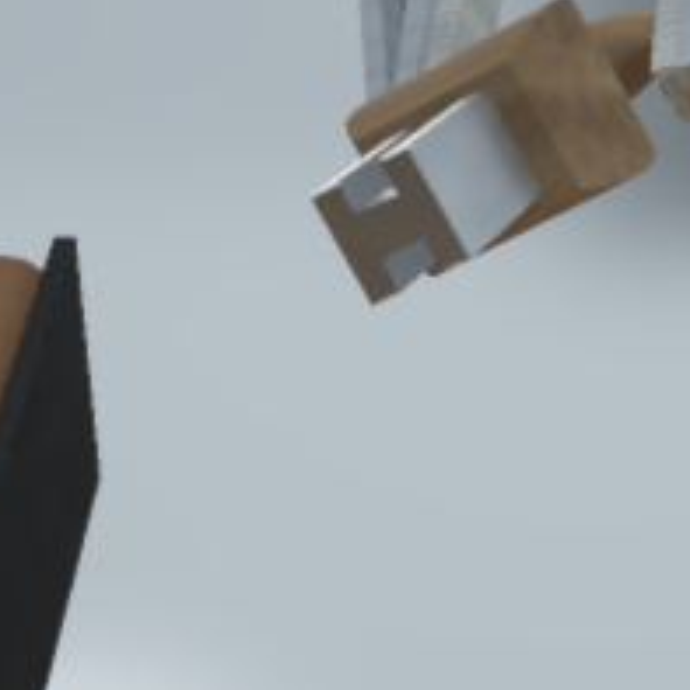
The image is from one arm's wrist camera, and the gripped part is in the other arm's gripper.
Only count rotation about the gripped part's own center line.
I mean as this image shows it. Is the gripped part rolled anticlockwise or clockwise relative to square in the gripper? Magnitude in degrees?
anticlockwise, 11°
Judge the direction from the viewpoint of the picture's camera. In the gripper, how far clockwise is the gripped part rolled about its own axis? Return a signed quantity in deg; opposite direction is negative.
-11
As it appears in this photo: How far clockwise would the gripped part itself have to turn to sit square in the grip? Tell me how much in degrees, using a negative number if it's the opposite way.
11
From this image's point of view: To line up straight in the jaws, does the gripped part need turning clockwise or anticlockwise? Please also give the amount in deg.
clockwise, 11°
